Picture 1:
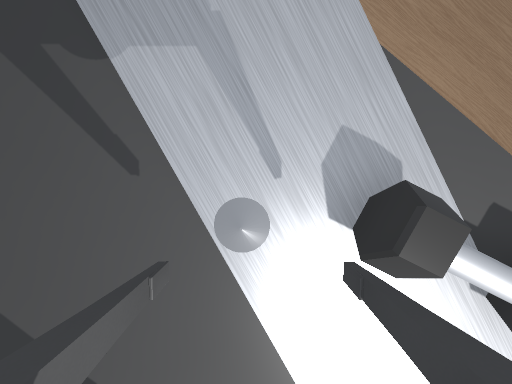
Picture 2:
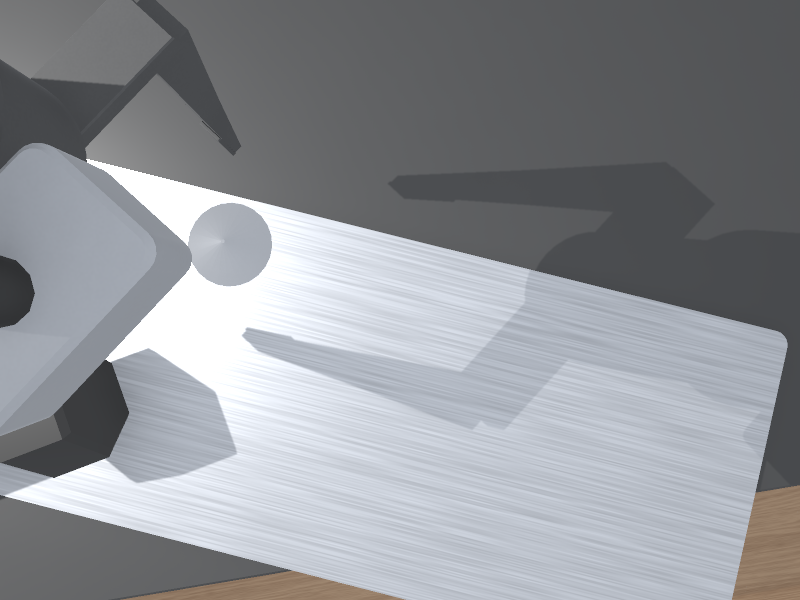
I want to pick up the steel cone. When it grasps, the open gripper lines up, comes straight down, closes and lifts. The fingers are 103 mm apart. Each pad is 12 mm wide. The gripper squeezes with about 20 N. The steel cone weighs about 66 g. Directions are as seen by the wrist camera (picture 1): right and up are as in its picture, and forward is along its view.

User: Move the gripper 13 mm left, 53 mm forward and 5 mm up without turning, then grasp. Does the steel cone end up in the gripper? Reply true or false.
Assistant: false

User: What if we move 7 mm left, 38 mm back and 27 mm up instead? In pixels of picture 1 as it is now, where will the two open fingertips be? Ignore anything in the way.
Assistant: (113, 239) and (365, 239)

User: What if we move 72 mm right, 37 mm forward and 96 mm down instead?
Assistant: (282, 377) and (416, 377)
